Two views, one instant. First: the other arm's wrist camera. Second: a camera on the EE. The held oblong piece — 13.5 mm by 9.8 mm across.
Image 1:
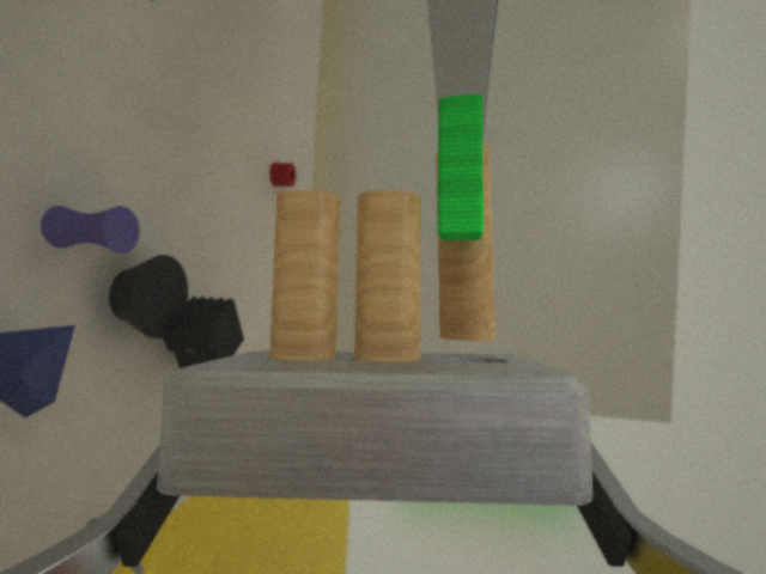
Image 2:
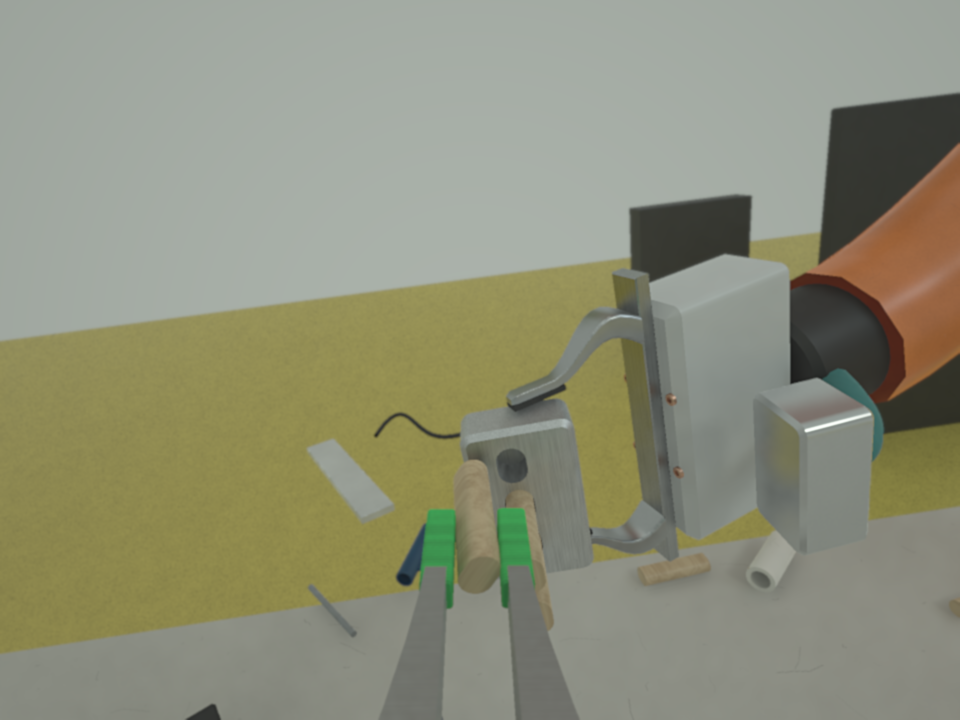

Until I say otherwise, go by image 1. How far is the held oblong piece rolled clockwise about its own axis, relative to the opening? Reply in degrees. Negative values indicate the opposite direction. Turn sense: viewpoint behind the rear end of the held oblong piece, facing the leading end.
+42
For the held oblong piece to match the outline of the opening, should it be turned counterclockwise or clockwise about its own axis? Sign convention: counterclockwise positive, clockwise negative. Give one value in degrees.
+42
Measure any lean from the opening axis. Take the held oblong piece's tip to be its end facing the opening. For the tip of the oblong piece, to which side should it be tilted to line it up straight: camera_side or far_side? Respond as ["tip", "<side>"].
["tip", "camera_side"]
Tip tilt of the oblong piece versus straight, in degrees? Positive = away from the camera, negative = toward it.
+3°
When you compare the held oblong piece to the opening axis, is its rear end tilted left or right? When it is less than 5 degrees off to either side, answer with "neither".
neither
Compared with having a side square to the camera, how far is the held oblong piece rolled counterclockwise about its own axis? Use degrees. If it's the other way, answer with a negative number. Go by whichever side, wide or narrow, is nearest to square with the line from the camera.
-32
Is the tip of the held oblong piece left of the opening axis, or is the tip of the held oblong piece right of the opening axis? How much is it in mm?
left, 1.2 mm
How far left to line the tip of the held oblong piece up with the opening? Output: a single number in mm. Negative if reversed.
-1.2
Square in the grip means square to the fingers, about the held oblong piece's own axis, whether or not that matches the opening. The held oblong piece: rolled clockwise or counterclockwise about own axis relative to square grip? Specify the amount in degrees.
clockwise, 31 degrees
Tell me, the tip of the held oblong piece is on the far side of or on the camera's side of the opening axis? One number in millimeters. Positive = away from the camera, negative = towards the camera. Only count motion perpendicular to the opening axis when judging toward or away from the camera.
+14.4
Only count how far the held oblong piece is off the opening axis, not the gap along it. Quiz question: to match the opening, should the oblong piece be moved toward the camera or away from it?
Toward it
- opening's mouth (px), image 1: [472, 360]
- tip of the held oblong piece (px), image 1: [466, 337]
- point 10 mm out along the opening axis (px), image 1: [471, 310]
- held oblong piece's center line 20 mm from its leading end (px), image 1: [464, 254]
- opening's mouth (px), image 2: [512, 466]
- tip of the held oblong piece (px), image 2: [470, 476]
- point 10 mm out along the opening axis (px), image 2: [513, 483]
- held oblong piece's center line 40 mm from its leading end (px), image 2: [478, 561]
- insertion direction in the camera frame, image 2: [0.00, -0.38, 0.92]
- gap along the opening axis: 3.7 mm
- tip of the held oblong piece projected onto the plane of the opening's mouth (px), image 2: [470, 469]
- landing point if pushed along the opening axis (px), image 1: [466, 353]
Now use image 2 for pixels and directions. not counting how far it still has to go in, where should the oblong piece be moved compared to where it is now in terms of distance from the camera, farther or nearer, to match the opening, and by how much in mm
nearer, 0.7 mm
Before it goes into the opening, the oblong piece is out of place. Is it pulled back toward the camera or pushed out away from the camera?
Pushed out
